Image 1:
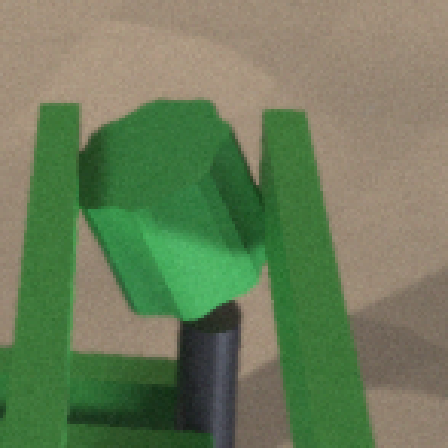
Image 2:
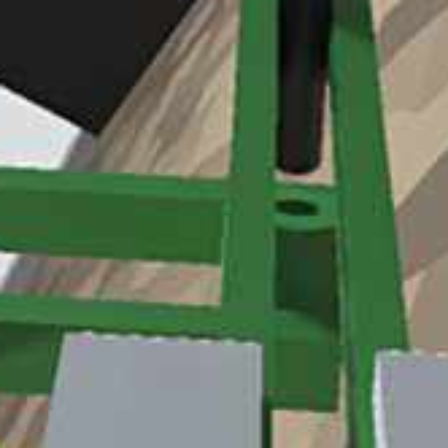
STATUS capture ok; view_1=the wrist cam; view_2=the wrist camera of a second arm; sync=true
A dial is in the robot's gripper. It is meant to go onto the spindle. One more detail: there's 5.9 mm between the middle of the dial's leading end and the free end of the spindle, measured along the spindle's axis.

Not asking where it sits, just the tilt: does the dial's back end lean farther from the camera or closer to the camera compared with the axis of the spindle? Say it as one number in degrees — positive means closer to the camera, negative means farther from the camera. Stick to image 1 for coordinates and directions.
3
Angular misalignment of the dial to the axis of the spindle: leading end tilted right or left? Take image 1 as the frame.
Right
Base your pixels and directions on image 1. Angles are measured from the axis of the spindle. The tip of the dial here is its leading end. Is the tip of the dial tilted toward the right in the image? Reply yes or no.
yes
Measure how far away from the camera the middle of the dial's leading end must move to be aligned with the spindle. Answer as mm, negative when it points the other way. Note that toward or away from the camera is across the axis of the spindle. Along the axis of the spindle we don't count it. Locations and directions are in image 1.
-0.4
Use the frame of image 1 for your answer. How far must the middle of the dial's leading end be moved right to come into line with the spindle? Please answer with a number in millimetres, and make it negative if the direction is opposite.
1.5
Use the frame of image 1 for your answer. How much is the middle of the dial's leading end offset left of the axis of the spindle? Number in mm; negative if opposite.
1.5
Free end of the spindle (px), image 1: (210, 312)
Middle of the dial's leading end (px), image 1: (197, 259)
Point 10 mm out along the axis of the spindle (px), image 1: (214, 228)
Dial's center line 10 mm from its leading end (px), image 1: (160, 180)
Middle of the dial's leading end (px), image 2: (297, 207)
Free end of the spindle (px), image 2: (295, 158)
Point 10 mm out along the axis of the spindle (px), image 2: (291, 227)
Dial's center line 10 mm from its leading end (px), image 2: (291, 293)
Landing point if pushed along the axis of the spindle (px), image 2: (299, 166)
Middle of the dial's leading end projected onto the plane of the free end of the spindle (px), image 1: (195, 308)
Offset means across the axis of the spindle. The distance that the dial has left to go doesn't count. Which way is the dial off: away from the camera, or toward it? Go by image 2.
toward
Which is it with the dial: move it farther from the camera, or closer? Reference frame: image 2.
Move it farther from the camera, 1.4 mm.
